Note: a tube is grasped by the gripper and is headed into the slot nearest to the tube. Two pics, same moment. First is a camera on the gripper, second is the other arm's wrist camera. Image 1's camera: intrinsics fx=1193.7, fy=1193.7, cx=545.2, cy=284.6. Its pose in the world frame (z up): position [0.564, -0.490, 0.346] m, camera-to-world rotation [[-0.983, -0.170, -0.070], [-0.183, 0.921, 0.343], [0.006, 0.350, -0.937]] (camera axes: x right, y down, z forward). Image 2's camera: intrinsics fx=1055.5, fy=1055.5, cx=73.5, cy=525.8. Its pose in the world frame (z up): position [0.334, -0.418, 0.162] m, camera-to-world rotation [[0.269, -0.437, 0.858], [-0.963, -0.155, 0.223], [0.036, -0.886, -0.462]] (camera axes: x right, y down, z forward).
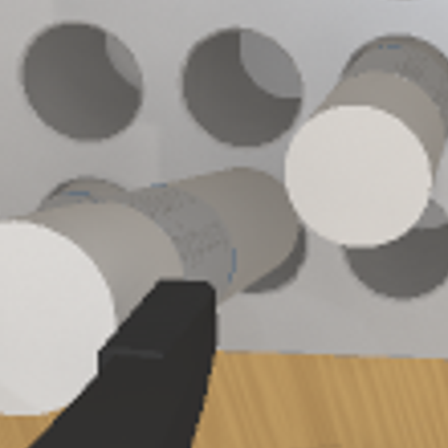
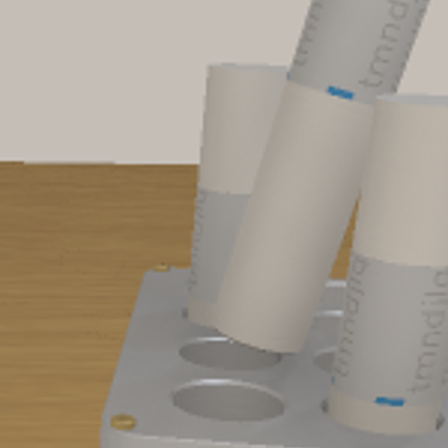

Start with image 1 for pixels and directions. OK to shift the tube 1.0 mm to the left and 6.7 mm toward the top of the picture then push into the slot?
No. That move goes the wrong way. Swing the tube's tail end 12° toward the bottom of the picture, pivoting on its tip. Move the tube 1.0 mm to the left and 6.7 mm toward the bottom of the picture. Then guide it straight in.
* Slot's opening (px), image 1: (248, 241)
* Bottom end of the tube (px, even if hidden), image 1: (244, 222)
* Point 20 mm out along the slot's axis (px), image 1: (227, 269)
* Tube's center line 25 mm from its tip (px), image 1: (217, 233)
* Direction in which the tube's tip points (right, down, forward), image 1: [-0.01, -0.15, 0.99]
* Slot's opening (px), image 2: (228, 352)
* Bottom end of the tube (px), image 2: (255, 336)
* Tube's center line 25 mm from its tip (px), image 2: (285, 247)
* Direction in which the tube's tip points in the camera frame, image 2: [-0.24, 0.85, 0.47]
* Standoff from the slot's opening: 5.3 mm
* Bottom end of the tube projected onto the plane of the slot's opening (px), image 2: (253, 355)
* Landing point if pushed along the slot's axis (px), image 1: (249, 215)
